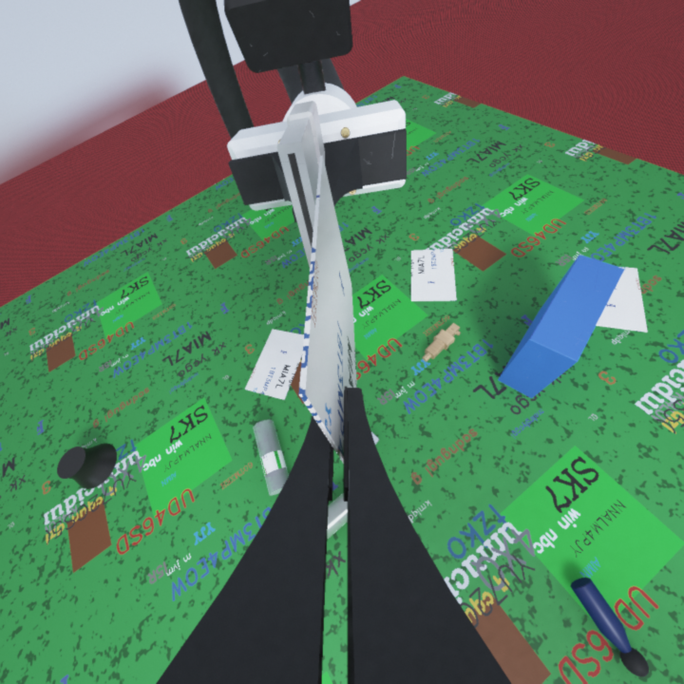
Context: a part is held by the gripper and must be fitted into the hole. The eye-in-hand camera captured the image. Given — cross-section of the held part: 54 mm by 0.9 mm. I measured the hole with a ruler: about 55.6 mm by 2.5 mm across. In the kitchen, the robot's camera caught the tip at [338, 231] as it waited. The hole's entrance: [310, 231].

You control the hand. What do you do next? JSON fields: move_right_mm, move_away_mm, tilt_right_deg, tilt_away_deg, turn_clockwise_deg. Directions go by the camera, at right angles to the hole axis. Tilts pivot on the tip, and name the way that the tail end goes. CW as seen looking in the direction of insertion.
{"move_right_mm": -11.1, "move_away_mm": 3.3, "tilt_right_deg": -1, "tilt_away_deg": -3, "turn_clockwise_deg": 2}
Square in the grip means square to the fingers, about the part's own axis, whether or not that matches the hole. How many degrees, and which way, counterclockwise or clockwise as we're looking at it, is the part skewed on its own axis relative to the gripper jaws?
12.6 degrees counterclockwise
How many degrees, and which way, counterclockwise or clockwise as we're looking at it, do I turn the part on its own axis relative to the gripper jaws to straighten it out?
12.6 degrees clockwise
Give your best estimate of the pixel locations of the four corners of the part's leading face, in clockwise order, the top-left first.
[321, 160], [323, 159], [351, 282], [349, 282]
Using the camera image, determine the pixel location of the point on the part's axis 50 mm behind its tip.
[339, 327]
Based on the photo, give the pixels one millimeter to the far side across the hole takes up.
2.3
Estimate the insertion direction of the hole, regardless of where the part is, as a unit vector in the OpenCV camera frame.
[0.00, -0.74, 0.68]
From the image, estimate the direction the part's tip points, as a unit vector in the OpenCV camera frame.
[-0.01, -0.78, 0.63]
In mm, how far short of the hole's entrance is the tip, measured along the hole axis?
3.6 mm
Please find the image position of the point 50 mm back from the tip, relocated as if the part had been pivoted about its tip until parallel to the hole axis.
[337, 319]
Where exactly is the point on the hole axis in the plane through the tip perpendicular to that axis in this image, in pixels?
[309, 236]
